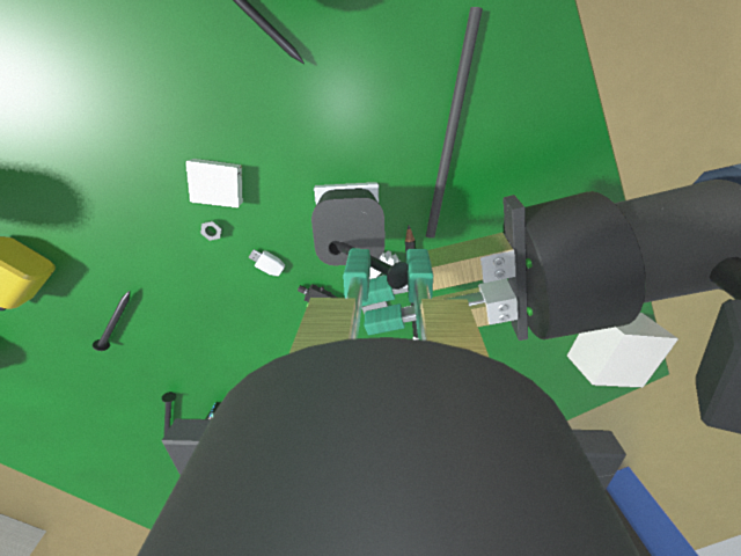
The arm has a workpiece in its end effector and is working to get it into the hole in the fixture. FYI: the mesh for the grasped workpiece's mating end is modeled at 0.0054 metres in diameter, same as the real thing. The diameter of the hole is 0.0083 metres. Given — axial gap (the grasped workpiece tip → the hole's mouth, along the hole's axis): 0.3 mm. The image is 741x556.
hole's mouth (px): (336, 248)
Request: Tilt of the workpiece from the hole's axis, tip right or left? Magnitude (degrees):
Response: 25 deg left
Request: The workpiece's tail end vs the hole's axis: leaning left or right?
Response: right
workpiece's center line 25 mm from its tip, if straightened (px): (334, 257)
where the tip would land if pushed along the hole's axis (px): (336, 243)
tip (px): (336, 243)
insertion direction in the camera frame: [-0.08, -0.36, 0.93]
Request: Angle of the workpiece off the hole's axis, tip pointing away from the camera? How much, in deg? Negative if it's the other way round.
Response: 5
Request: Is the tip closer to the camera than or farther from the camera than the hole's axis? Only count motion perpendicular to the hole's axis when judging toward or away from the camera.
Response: closer
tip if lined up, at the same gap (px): (336, 248)
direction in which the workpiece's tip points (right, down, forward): [-0.51, -0.28, 0.81]
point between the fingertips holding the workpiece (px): (388, 262)
